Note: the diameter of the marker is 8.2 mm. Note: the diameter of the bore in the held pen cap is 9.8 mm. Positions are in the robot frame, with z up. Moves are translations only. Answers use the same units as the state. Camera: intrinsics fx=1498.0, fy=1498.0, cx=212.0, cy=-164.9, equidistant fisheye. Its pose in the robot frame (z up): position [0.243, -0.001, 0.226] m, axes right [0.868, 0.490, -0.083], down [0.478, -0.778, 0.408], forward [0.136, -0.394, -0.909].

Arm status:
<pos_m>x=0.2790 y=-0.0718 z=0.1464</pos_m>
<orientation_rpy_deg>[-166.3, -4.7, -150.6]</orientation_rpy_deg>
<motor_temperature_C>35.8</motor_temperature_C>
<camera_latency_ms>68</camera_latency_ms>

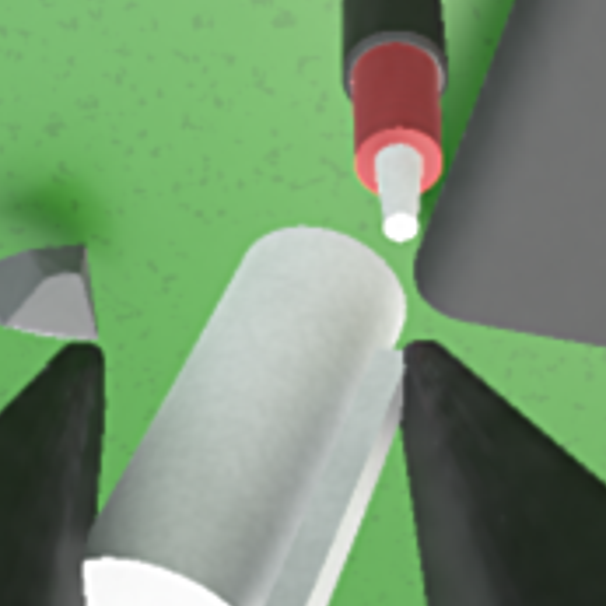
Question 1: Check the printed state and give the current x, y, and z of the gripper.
x=0.2790 y=-0.0718 z=0.1464

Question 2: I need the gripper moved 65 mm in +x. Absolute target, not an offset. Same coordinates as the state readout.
x=0.3440 y=-0.0718 z=0.1464

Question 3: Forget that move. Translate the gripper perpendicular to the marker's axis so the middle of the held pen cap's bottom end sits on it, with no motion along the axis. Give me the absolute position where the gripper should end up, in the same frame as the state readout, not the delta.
x=0.2829 y=-0.0665 z=0.1464
